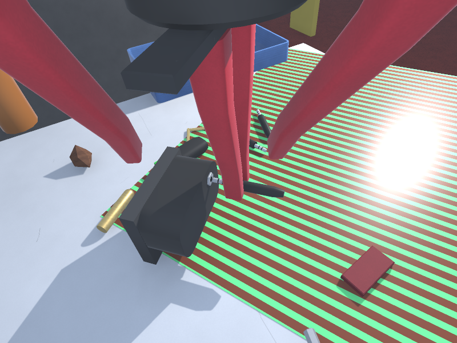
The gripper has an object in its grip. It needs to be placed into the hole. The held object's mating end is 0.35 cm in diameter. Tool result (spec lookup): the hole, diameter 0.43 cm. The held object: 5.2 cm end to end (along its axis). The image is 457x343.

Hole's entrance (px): (211, 179)
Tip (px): (212, 179)
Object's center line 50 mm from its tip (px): (281, 193)
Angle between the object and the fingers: 90°
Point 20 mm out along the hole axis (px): (238, 183)
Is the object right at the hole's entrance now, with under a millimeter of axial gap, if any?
Yes
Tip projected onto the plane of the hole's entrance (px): (212, 179)
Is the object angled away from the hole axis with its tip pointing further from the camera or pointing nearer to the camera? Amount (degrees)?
Further, 1°
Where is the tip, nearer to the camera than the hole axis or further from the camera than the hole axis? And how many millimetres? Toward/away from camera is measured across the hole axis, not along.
Hard to tell from this view: somewhere between 3.0 mm nearer and 7.0 mm further. A closer look or another angle would help.
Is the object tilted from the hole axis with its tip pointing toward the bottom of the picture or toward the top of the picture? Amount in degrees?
Up, 1°
